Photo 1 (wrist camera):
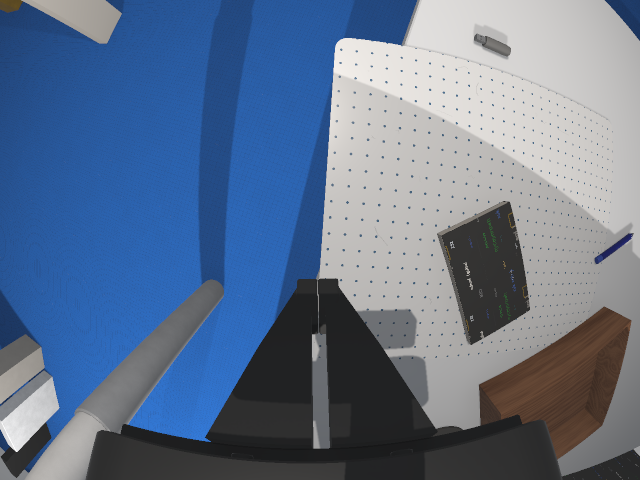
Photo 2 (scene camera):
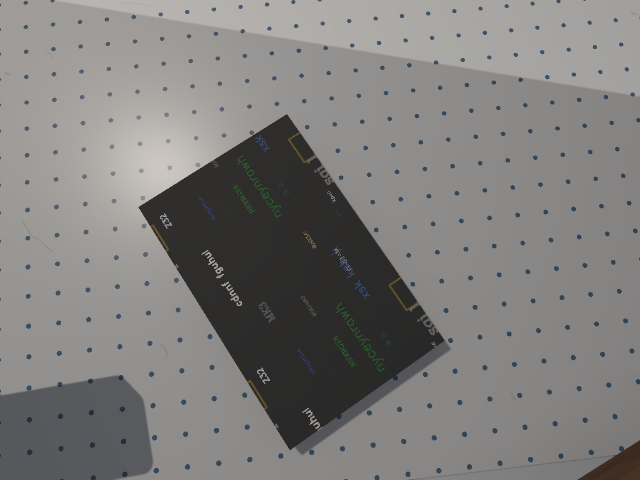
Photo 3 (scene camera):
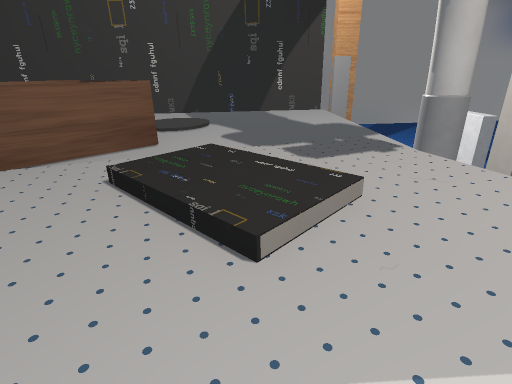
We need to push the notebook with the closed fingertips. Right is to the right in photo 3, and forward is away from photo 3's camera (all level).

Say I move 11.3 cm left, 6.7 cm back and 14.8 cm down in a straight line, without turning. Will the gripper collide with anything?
No
